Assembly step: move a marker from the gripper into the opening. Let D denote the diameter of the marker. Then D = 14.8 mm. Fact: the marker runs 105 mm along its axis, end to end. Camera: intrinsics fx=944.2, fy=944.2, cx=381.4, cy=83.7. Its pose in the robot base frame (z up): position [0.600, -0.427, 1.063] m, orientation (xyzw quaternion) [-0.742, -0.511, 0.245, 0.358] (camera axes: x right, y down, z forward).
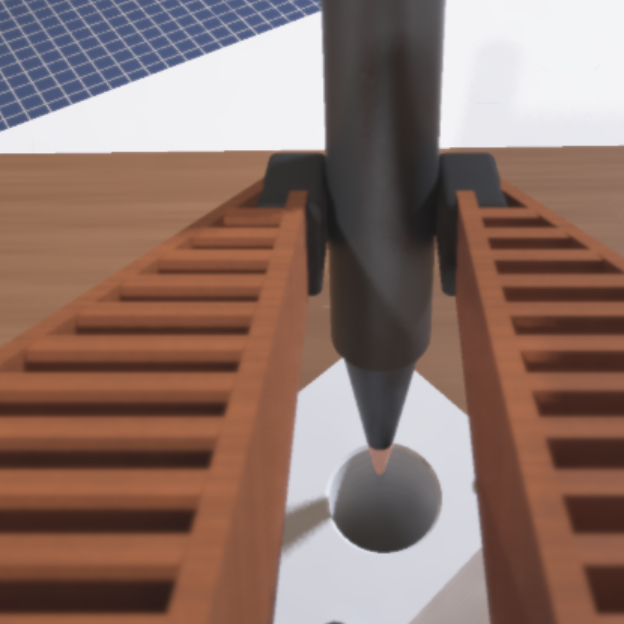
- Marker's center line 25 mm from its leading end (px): (380, 364)
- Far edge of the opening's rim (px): (383, 445)
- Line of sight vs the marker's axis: 36.4°
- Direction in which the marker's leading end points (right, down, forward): [-0.01, 0.85, 0.52]
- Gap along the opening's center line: 2 mm
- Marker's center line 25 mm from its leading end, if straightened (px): (379, 382)
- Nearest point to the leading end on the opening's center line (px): (383, 489)
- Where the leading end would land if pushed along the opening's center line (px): (379, 477)
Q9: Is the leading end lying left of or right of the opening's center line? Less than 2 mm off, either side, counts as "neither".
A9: neither
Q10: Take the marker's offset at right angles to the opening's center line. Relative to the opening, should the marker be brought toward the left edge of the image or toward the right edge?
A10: It should be brought toward the right edge.
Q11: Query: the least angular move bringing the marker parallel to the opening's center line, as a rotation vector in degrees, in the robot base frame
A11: [3, 7, 0]
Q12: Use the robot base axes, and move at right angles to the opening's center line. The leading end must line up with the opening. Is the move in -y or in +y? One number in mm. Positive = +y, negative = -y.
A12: -1
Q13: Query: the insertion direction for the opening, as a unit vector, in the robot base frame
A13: [0.00, 0.00, -1.00]
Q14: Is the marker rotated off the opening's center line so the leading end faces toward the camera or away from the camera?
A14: Toward
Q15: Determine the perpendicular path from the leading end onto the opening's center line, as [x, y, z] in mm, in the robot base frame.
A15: [3.2, -0.5, 0.0]
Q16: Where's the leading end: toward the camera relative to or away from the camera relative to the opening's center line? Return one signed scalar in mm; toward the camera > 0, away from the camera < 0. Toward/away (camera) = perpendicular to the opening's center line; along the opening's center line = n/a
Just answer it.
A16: -3
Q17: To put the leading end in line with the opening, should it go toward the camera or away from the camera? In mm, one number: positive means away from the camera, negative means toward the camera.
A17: -3
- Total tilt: 7.3°
